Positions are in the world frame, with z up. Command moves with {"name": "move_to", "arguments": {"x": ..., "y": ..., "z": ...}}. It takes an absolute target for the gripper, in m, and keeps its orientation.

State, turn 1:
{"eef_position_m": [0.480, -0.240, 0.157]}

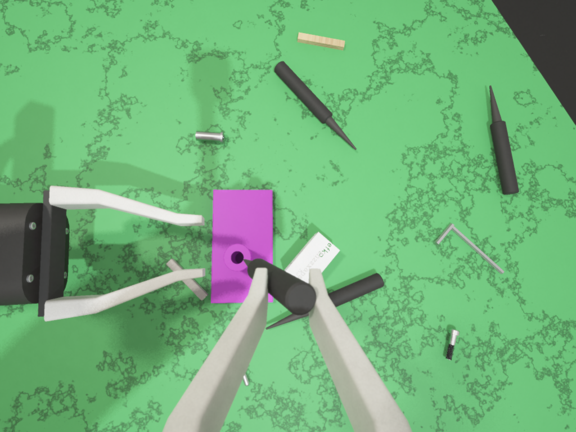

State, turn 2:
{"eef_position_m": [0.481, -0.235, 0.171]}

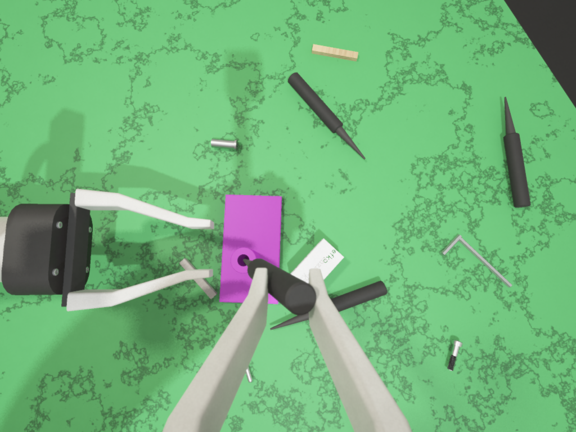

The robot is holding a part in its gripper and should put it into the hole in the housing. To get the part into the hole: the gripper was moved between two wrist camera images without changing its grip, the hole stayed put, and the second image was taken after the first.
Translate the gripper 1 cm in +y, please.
{"name": "move_to", "arguments": {"x": 0.481, "y": -0.225, "z": 0.171}}
